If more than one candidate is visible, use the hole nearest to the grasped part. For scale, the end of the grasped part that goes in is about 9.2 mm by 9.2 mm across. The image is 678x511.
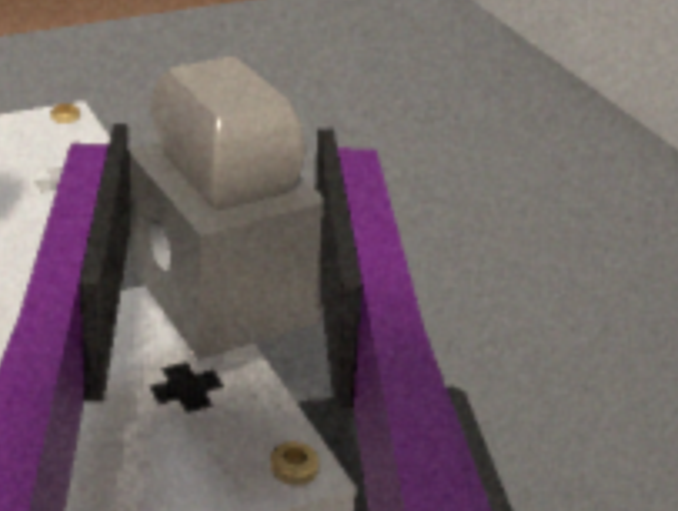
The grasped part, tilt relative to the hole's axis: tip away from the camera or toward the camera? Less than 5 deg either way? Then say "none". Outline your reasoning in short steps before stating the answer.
If it were straight, the grasped part would be seen about 52° from end-on
It's seen about 51° from end-on
Its rear end leans 52 - 51 = 1° toward the camera, so its tip points away from the camera
Answer: none
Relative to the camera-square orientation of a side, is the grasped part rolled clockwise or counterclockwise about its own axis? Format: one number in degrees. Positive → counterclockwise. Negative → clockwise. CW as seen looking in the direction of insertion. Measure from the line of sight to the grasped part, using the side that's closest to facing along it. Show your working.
Across its tip, its midline runs from [190, 352] to [247, 334]
Square to the camera, that would run from [187, 342] to [251, 344]
So it's rolled about 28° counterclockwise
Answer: 28
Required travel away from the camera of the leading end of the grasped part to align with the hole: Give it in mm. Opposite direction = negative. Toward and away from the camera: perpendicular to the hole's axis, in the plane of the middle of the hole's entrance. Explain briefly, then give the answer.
Tip at [219, 343], hole at [186, 386]
Gap along the axis ≈ 4.9 mm
Pushed straight in, it lands at [218, 372]
Its miss has a component of 14.9 px away from the camera
Scale that way ≈ 4.96 px/mm
Offset = 14.9 / 4.96 = 3.0 mm
Answer: -3.0
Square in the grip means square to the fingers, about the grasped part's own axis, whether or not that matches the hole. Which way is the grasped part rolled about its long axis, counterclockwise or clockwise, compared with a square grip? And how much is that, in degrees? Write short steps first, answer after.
Across its tip, its midline runs from [190, 352] to [247, 334]
Square in the fingers, that would run from [187, 342] to [251, 344]
So it's rolled about 28° counterclockwise
Answer: counterclockwise, 28 deg
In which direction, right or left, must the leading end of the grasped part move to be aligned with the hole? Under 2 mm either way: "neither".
left
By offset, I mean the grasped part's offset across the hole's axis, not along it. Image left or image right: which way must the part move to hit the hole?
Image left
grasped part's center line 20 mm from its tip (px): [222, 217]
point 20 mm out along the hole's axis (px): [190, 261]
